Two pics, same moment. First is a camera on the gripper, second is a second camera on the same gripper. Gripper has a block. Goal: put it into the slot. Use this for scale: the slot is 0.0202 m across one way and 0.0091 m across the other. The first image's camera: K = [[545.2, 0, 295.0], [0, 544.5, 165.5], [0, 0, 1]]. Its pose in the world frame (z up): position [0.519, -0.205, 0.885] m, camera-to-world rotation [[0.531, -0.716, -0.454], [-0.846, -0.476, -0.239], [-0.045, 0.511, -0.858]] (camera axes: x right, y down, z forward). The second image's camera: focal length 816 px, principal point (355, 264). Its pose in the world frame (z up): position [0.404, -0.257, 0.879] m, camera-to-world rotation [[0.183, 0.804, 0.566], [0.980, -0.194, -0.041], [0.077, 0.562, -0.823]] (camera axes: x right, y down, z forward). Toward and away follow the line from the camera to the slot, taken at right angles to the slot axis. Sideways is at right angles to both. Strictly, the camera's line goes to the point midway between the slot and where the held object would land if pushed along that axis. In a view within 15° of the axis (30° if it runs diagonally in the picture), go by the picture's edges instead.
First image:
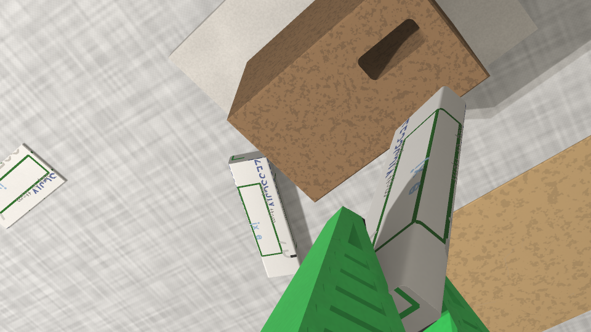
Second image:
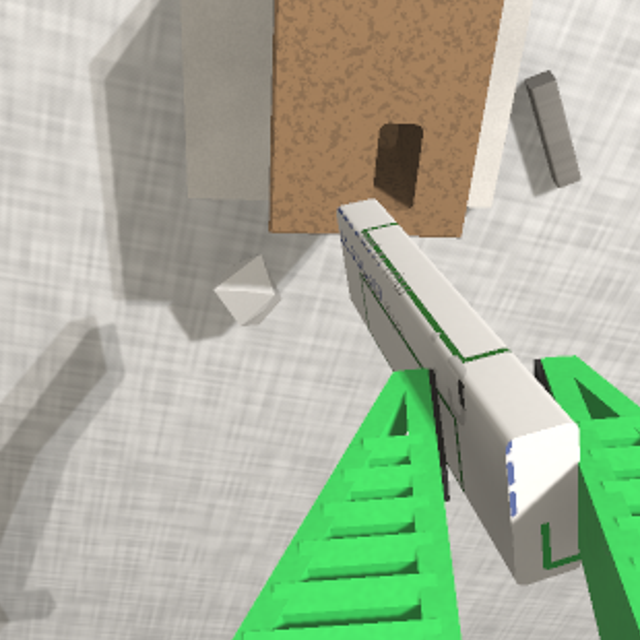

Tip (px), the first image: (429, 118)
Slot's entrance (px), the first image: (391, 50)
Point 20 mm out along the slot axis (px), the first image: (399, 75)
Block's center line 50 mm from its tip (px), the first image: (399, 243)
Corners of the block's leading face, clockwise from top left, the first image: (393, 132), (445, 84), (468, 104), (415, 151)
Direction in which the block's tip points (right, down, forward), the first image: [0.30, -0.51, 0.81]
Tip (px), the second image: (364, 251)
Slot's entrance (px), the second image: (396, 168)
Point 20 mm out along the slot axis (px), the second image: (409, 218)
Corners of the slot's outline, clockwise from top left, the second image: (379, 122), (424, 124), (412, 211), (370, 209)
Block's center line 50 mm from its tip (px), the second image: (470, 401)
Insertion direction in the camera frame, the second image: [-0.08, -0.56, 0.82]
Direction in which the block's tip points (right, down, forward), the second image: [-0.25, -0.37, 0.89]
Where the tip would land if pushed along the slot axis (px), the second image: (350, 167)
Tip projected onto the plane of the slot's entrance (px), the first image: (411, 73)
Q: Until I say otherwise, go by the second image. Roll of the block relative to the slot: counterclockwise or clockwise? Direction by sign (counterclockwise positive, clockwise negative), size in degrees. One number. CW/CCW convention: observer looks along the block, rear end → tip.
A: +11
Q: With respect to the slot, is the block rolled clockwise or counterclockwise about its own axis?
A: Counterclockwise
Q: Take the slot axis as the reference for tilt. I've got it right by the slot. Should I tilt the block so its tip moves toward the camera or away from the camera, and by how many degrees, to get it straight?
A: Tip toward the camera, 9°
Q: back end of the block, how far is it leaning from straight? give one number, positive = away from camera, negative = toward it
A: -9°
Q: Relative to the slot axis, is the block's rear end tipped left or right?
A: Right
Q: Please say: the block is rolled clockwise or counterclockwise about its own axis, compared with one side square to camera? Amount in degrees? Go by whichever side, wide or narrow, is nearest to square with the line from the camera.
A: Clockwise, 24°
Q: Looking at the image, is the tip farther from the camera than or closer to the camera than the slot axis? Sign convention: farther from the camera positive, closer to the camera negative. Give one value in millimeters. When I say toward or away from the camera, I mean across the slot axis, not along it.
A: -2.4
